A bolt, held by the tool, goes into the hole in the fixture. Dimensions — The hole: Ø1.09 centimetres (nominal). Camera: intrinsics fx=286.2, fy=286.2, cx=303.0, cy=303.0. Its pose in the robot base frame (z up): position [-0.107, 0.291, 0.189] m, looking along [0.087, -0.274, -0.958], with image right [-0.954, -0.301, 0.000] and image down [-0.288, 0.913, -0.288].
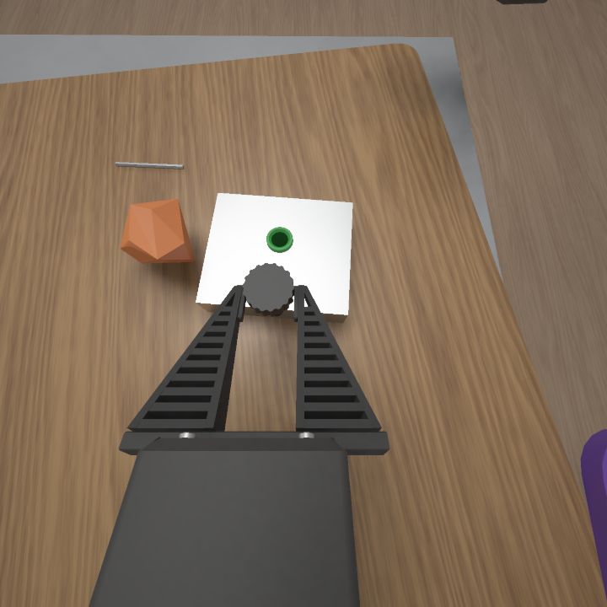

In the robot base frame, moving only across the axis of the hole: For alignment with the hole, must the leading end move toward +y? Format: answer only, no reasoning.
No
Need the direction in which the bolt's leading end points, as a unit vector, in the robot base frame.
[0.00, 0.00, -1.00]
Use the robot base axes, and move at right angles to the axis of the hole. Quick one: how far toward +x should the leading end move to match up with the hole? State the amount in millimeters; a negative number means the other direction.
13
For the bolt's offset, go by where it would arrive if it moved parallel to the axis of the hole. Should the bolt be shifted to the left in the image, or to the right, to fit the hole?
It should be shifted to the right.
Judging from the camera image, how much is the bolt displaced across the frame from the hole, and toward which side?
11 mm toward the left
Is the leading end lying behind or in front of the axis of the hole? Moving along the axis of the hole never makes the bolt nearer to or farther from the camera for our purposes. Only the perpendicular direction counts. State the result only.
In front
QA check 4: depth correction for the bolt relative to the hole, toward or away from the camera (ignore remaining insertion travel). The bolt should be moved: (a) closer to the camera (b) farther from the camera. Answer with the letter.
b
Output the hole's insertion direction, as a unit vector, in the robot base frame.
[0.00, 0.00, -1.00]
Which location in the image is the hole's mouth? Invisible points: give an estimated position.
(279, 238)
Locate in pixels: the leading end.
(275, 308)
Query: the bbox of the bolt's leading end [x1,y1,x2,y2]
[267, 301, 284, 316]
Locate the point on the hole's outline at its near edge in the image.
(281, 245)
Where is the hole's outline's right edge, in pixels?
(287, 236)
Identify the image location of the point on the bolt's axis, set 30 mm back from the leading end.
(270, 292)
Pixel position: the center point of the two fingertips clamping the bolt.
(270, 287)
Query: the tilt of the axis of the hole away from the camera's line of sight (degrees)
29.9°
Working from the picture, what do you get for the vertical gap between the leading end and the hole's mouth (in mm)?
1 mm
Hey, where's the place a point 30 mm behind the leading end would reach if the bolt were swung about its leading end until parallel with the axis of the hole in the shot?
(270, 292)
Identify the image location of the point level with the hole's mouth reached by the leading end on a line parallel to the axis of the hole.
(276, 309)
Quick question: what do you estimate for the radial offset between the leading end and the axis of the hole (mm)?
47 mm
